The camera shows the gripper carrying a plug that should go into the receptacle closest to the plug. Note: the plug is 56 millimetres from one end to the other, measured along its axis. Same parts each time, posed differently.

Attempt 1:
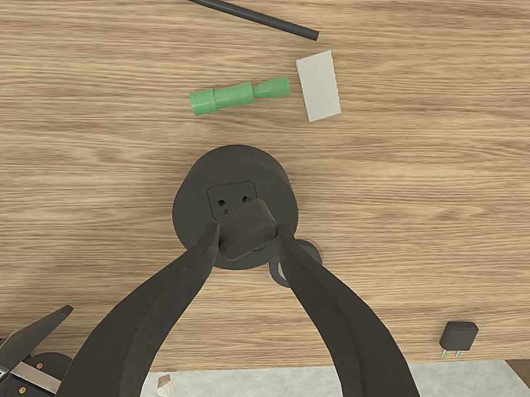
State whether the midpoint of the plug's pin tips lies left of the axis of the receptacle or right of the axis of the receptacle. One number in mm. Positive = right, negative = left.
3

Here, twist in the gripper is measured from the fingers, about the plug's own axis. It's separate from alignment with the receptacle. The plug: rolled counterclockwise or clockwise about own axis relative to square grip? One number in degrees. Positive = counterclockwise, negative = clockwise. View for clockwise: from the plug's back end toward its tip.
28.0

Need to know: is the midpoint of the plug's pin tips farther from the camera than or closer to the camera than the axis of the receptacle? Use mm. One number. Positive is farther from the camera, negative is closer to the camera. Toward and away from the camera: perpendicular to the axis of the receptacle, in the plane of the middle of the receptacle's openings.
-3

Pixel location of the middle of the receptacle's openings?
[233, 201]

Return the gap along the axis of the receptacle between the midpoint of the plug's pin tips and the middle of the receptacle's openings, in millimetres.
13 mm

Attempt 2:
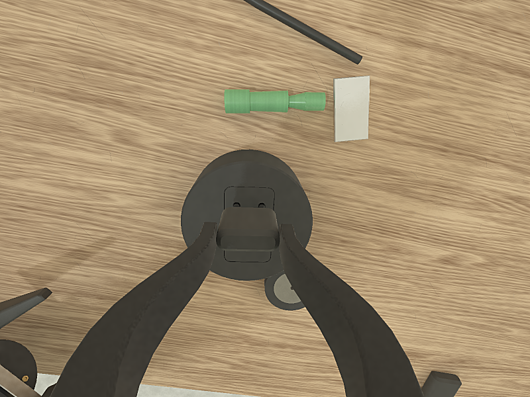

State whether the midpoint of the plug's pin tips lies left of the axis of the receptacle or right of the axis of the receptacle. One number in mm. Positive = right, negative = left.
0

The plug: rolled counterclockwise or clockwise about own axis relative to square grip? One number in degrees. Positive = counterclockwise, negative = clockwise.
0.0

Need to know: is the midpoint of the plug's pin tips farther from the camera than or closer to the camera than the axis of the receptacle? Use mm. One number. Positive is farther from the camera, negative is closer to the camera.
0

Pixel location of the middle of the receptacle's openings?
[249, 205]

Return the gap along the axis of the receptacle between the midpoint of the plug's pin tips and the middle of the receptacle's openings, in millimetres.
1 mm
